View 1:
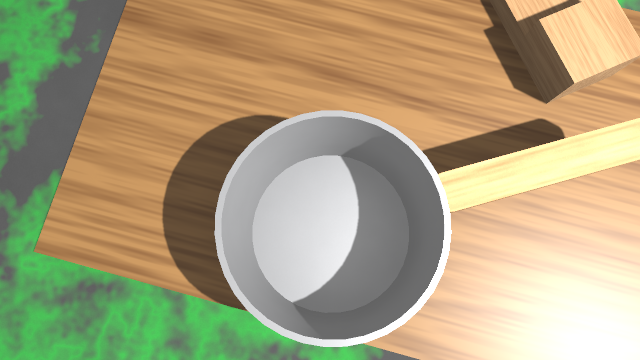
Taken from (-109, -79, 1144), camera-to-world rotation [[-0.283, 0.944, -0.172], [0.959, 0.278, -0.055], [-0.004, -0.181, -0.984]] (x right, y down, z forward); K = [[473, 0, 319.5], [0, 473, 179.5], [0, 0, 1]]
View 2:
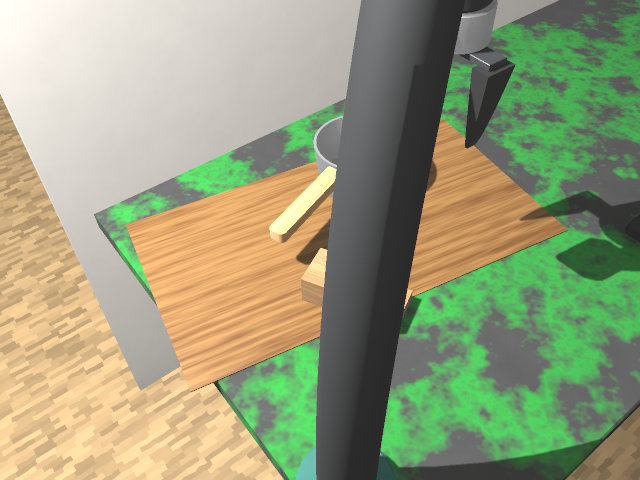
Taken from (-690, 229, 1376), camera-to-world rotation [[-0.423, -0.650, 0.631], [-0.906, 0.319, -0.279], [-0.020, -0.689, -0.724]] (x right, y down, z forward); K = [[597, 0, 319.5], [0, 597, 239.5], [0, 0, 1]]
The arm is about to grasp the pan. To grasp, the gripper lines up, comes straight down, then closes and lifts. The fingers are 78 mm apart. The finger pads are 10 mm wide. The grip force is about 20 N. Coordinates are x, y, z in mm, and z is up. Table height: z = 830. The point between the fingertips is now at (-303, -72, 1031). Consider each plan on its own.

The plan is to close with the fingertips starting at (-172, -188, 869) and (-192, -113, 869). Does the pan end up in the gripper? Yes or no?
No

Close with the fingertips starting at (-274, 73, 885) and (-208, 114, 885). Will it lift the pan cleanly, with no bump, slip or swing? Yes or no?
No
